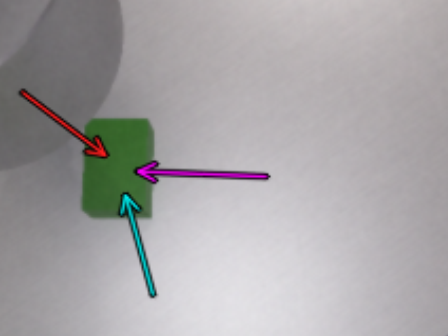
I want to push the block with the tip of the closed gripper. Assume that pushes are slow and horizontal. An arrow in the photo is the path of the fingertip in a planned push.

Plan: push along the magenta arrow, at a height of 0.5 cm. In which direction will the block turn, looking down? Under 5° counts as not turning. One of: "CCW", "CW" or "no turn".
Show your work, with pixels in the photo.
The push goes from [266, 176] to [138, 171].
In the photo, it goes mostly left.
The center of mass is at [119, 169].
The push's line passes through the center of mass.
Pushing left, through the center of mass, slides it with almost no turn.
Answer: no turn
